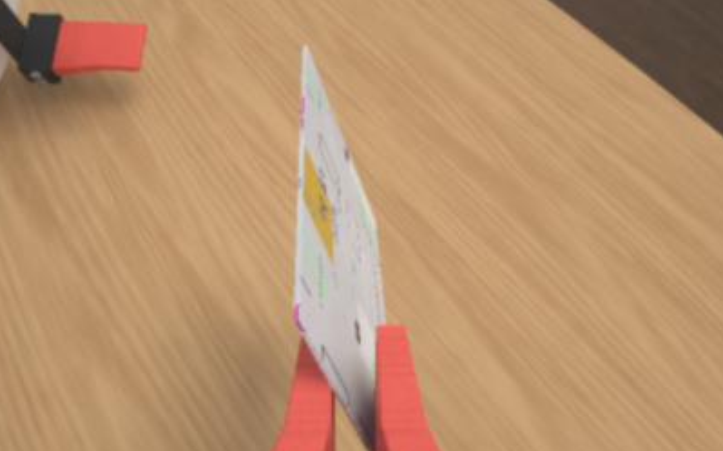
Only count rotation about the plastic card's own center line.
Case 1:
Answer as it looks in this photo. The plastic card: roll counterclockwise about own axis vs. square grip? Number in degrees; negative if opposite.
17

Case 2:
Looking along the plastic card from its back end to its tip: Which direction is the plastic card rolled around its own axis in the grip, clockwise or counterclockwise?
counterclockwise
